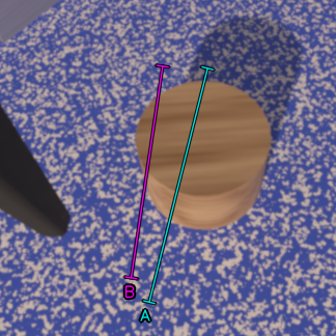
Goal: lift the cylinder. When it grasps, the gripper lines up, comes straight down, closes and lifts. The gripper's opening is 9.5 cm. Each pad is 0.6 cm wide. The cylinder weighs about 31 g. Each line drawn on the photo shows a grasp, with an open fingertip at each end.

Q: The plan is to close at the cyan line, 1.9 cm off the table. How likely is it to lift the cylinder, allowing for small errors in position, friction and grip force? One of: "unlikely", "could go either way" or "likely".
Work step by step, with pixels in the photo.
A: Open fingertips: (149, 302) and (207, 68)
Way in: clear.
The fingers overlap it by 1.1 cm from their tips.
Width at the pads: 4.5 cm
Once gripped, the pads press on it about 10° from head-on.
Weight: about 31 g
Center of mass: (203, 155), 0.6 cm horizontally from the middle of where it's gripped
The pads can hold that.
Answer: likely
